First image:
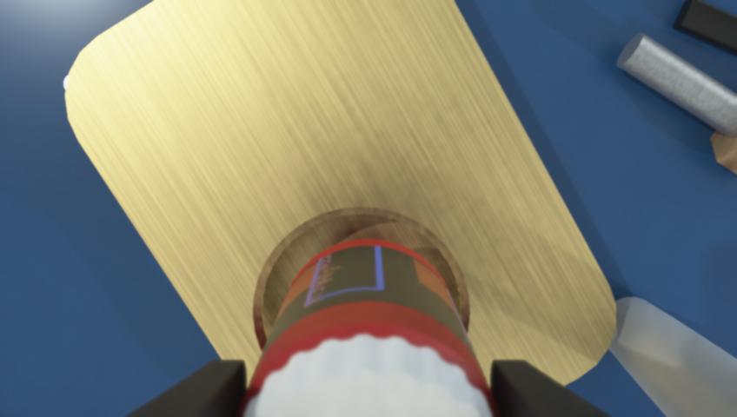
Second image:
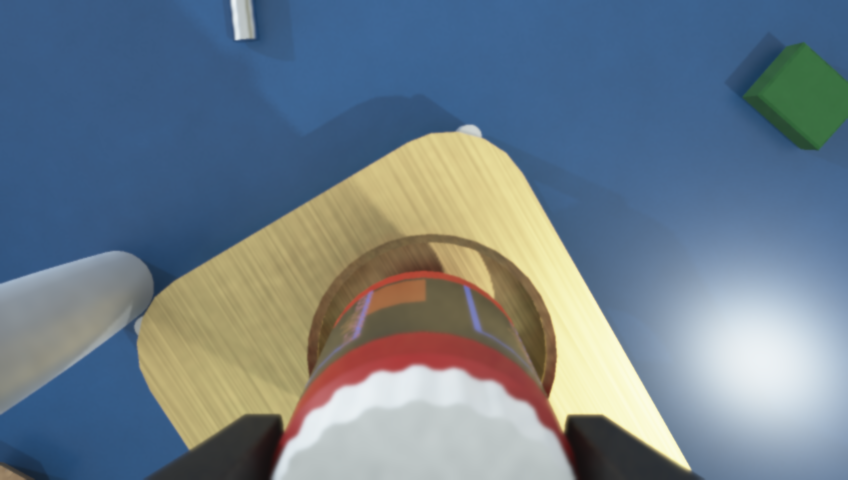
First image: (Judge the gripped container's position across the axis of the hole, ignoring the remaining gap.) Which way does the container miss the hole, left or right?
right
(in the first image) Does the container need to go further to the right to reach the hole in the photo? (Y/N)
N
